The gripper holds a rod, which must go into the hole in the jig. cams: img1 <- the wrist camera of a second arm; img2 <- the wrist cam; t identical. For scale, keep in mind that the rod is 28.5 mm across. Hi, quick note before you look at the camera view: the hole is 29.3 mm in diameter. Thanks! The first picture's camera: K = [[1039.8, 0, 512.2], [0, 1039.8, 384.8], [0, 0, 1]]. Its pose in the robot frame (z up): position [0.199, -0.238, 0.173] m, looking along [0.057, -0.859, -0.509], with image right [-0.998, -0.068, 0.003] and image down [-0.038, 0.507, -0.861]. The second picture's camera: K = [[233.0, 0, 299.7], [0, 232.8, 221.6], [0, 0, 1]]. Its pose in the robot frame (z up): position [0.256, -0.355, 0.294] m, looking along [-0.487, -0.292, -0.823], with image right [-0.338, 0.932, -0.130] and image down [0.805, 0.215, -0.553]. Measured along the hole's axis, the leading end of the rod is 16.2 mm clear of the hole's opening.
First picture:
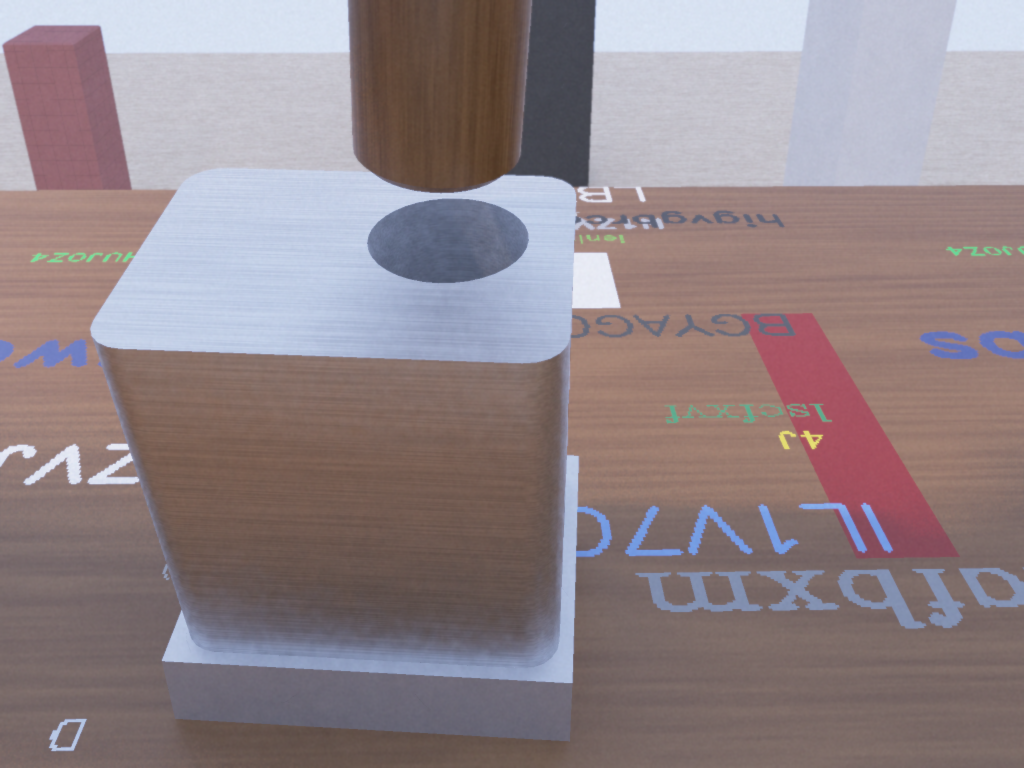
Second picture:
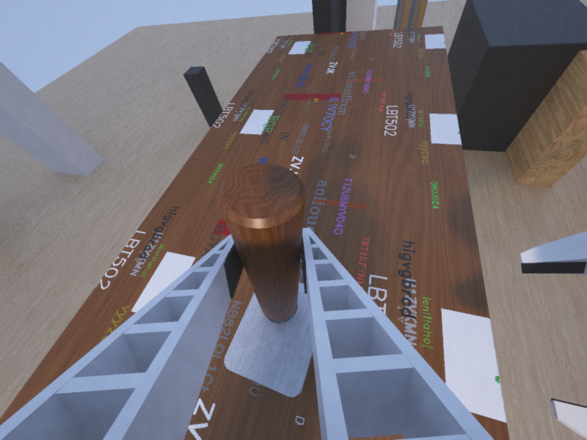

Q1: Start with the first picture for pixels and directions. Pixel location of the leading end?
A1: (436, 158)
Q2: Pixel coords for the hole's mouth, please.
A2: (448, 238)
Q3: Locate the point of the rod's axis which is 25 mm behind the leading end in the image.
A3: (439, 12)
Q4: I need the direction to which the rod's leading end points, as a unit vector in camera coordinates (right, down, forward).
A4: [-0.06, 0.77, 0.63]
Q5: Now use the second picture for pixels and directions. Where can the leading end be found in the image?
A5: (278, 301)
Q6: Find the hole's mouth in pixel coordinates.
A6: (280, 304)
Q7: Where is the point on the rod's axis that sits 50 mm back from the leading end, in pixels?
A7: (275, 276)
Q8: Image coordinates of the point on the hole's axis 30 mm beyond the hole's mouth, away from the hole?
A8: (277, 295)
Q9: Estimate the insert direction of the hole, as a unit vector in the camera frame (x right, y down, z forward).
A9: [-0.01, 0.51, 0.86]
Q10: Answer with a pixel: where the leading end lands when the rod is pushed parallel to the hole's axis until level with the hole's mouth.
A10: (280, 305)
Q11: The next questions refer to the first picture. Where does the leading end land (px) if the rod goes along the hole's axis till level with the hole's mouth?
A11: (441, 239)
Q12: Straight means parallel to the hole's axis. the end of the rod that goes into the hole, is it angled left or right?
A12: left
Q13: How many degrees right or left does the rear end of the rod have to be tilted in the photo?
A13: 4° left.
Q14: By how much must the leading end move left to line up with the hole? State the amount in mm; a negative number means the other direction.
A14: -1.2
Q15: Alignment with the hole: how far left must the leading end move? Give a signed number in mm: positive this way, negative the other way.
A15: -1.2
